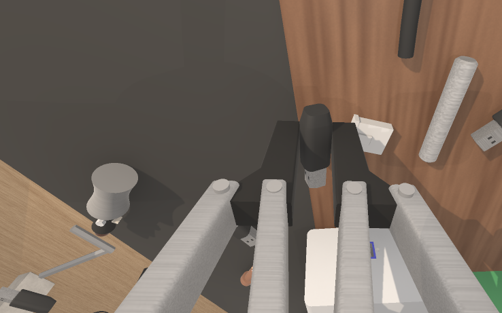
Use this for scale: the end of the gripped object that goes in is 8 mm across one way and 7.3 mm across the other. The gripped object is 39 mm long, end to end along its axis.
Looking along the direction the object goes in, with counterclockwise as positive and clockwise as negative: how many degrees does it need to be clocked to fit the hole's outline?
-24°
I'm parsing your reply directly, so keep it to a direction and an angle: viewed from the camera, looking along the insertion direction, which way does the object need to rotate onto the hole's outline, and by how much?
clockwise 24°
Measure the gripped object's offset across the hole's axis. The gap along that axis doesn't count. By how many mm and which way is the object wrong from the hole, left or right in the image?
24.0 mm left
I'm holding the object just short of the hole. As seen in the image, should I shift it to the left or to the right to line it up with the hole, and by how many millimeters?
To the right, 24.0 mm
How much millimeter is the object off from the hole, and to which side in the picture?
24.0 mm to the left
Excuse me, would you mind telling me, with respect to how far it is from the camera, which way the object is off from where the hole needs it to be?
Too near the camera
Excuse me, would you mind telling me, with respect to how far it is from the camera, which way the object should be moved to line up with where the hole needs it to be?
Farther from the camera
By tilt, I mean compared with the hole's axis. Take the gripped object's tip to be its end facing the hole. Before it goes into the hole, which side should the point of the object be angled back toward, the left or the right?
It should be angled back toward the right.
